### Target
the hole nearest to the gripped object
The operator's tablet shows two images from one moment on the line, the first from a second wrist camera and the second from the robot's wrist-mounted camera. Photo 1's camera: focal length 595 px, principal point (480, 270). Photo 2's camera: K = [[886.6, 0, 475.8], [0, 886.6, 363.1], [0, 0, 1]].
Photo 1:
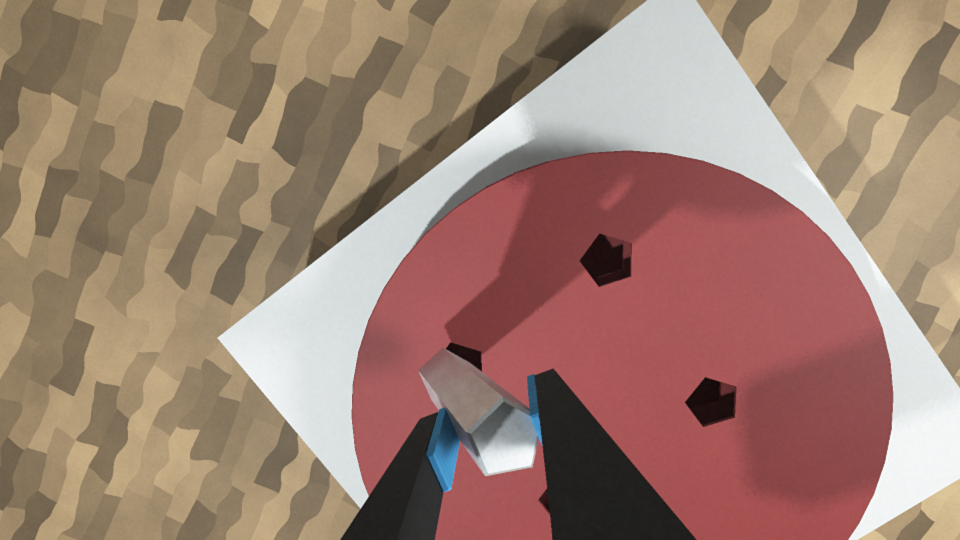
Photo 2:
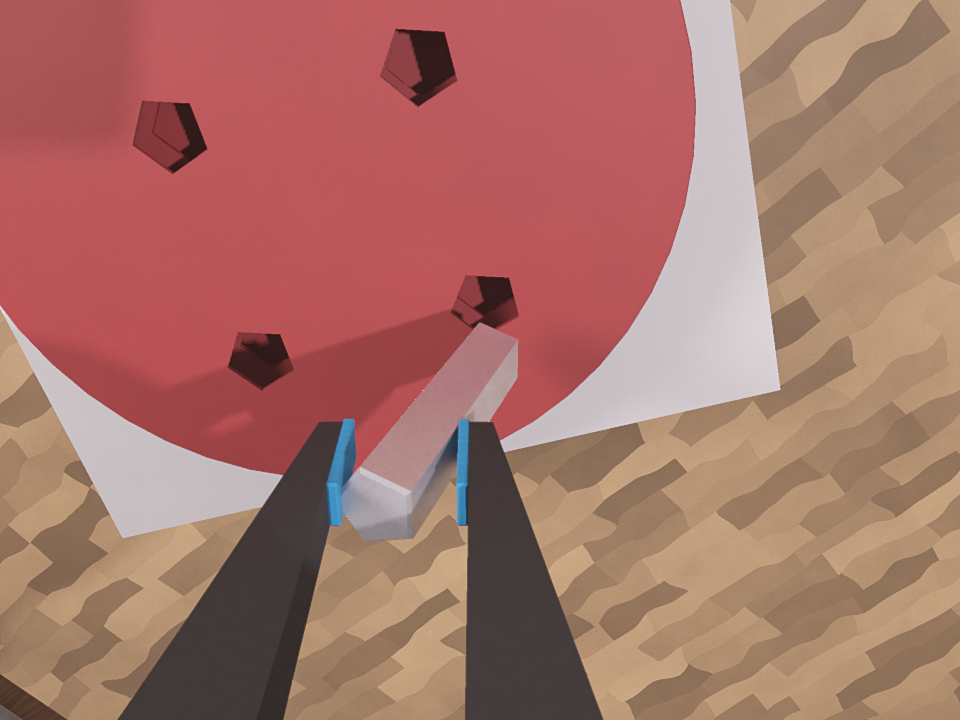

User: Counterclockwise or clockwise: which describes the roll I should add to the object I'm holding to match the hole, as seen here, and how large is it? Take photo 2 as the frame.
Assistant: Counterclockwise, 15°.

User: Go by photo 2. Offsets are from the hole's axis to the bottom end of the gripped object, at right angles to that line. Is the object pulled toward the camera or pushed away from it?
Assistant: pushed

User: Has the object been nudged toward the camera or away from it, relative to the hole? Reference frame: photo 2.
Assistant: Away from it

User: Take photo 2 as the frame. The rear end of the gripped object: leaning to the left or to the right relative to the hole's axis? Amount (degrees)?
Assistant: 19° left

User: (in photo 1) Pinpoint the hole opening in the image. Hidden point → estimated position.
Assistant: (459, 367)

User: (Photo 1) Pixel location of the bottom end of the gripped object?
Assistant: (444, 374)

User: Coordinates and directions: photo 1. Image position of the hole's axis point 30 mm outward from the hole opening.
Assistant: (451, 399)

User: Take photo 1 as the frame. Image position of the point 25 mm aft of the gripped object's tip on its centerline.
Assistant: (461, 391)

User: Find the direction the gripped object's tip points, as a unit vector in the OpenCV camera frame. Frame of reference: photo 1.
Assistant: [-0.24, -0.02, 0.97]

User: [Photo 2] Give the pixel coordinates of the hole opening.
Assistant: (485, 304)

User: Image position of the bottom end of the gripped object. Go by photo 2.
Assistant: (491, 353)

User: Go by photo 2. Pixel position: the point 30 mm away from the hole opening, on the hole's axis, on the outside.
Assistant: (486, 351)

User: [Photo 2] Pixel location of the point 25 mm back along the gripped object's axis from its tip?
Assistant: (457, 399)

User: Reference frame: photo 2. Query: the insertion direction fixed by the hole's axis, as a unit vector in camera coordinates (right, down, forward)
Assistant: [0.00, -0.43, 0.90]

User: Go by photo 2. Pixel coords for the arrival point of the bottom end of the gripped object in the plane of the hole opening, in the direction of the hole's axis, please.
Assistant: (490, 322)

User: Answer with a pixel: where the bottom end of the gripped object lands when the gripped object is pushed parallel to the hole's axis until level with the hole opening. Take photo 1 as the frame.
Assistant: (450, 355)

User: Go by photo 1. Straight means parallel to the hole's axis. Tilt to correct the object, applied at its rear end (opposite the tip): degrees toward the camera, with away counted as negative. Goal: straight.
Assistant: -13°
